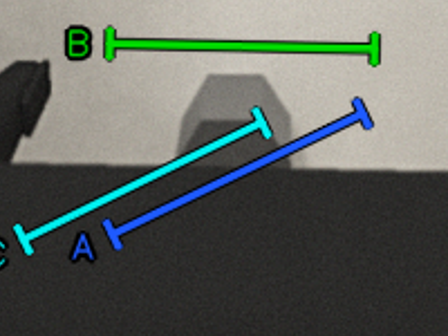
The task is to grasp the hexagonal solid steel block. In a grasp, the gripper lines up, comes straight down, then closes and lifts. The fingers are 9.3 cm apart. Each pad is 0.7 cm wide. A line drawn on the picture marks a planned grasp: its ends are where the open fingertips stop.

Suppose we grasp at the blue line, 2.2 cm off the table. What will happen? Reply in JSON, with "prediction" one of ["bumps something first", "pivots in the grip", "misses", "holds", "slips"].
{"prediction": "holds"}
